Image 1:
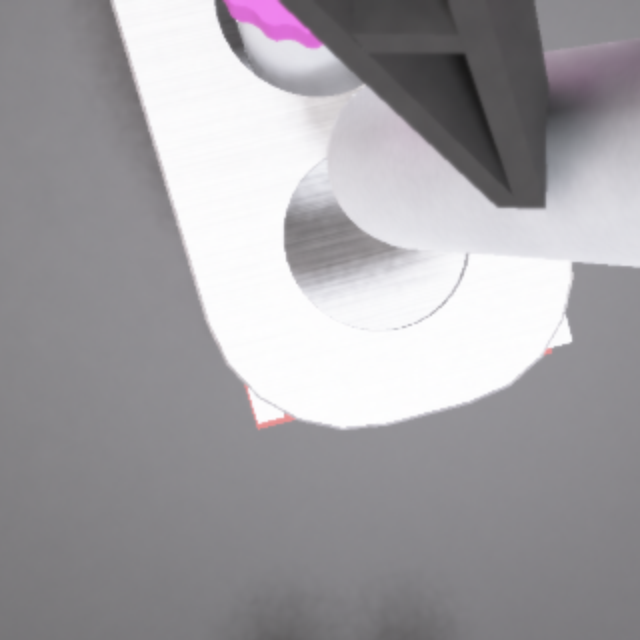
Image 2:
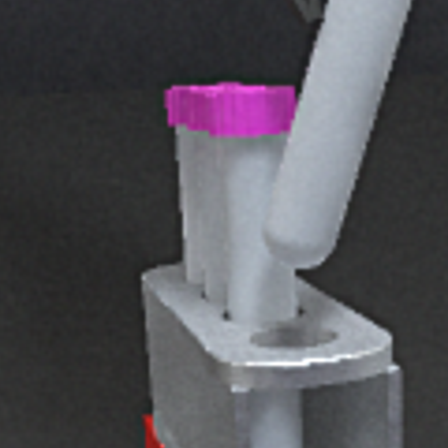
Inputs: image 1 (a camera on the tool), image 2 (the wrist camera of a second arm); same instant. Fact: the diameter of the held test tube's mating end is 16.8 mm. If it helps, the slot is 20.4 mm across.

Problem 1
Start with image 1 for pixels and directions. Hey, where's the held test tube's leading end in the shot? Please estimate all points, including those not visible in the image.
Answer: (383, 162)
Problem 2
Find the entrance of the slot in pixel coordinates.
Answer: (377, 238)
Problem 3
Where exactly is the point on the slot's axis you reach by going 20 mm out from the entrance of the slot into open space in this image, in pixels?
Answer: (385, 234)
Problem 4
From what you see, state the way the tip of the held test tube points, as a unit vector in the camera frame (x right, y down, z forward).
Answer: [-0.52, -0.17, 0.83]
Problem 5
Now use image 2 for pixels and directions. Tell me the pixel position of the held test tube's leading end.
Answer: (289, 266)
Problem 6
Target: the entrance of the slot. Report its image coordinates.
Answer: (293, 337)
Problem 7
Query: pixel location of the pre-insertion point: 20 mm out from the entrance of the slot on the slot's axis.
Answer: (289, 249)
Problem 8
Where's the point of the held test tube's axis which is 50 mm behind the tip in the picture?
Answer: (355, 47)
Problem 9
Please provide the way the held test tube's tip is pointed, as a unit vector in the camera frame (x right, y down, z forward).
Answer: [-0.26, 0.92, 0.31]
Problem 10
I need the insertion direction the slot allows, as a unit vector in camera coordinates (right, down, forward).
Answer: [0.07, 0.96, 0.27]
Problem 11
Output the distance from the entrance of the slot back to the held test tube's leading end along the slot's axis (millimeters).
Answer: 14.8 mm
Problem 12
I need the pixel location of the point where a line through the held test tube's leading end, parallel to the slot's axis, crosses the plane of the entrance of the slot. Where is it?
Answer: (292, 329)
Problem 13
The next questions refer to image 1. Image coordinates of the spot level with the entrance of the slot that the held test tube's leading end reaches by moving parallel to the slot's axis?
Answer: (377, 170)
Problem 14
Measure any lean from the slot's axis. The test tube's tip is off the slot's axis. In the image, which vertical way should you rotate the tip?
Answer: Down
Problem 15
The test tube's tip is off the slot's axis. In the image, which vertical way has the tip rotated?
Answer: Up
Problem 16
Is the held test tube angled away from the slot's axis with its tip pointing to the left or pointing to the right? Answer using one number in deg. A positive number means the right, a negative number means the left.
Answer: -19
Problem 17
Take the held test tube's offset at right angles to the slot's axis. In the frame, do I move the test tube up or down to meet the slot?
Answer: down
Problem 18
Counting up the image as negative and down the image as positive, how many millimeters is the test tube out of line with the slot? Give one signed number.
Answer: -7.3 mm
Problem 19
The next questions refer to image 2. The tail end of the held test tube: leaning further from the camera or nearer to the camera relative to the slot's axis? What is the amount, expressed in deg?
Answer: Nearer, 2 degrees
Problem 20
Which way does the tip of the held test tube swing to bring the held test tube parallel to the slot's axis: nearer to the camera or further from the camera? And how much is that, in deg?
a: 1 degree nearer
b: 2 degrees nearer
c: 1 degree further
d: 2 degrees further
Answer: b
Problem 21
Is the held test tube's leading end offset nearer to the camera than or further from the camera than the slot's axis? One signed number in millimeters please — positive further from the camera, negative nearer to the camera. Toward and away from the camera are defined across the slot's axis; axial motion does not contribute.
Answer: +7.3
